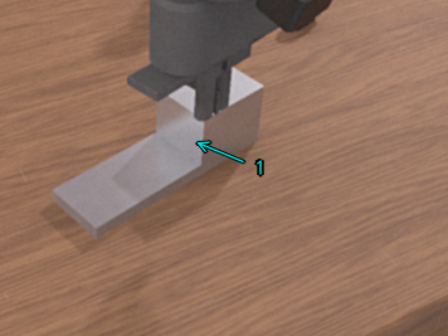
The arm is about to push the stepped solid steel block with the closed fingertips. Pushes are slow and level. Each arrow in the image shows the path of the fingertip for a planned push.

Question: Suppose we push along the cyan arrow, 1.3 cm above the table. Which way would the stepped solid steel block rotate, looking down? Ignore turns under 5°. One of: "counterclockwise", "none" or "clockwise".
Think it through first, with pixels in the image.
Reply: The push goes from (243, 161) to (198, 143).
In the image, it goes mostly left.
The center of mass is at (190, 130). Projected to the push's height, it's at (190, 137).
The push's line passes through the center of mass.
Pushing left, through the center of mass, slides it with almost no turn.
Answer: none
